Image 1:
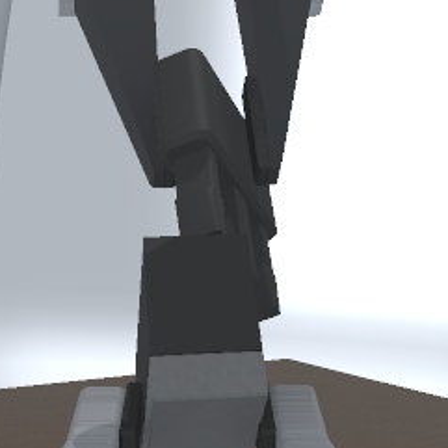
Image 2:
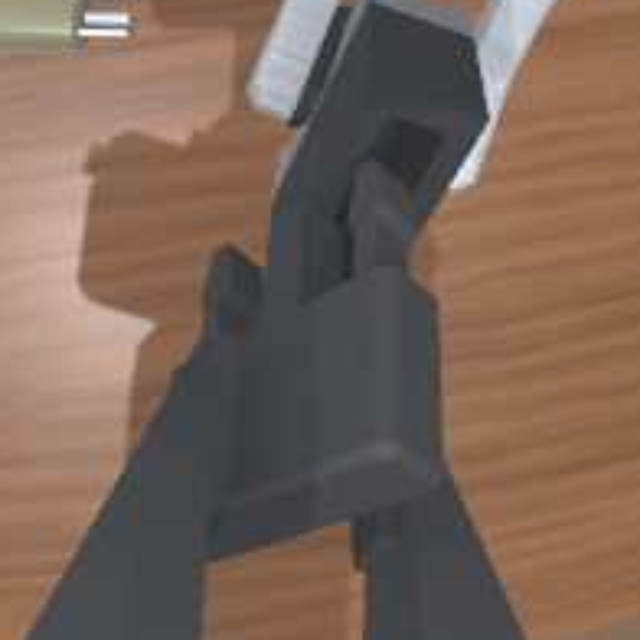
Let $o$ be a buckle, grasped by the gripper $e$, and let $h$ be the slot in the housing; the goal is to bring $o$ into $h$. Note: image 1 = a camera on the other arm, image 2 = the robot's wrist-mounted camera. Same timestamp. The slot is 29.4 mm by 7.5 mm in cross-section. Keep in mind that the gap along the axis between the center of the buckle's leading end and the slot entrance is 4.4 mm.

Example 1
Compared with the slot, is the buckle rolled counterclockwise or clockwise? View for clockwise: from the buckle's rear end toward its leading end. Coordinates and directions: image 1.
clockwise
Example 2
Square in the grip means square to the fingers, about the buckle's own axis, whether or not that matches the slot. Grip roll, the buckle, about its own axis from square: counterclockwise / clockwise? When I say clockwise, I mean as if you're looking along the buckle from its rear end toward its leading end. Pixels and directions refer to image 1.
clockwise
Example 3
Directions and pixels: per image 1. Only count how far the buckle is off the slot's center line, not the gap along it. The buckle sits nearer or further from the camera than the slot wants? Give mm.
Further, 2 mm.
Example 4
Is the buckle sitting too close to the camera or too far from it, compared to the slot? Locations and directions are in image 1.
Too far
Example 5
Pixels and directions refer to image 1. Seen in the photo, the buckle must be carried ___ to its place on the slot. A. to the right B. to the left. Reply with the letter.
B
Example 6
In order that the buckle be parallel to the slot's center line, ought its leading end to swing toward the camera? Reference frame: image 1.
no
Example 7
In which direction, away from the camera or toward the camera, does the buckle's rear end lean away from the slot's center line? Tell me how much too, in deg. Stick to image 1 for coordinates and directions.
away, 3.9°
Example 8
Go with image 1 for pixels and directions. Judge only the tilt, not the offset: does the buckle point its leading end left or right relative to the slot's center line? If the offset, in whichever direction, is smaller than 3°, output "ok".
ok
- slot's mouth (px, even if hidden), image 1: (187, 304)
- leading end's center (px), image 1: (232, 280)
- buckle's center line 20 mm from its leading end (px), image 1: (219, 184)
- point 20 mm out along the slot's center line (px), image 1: (178, 198)
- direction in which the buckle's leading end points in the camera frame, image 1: [0.11, 0.63, -0.77]
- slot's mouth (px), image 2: (368, 211)
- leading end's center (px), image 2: (307, 223)
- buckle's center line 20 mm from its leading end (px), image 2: (296, 359)
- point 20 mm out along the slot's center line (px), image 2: (370, 334)
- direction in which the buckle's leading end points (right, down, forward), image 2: [0.07, -0.71, 0.70]
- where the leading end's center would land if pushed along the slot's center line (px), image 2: (308, 198)
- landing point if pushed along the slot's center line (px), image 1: (235, 305)
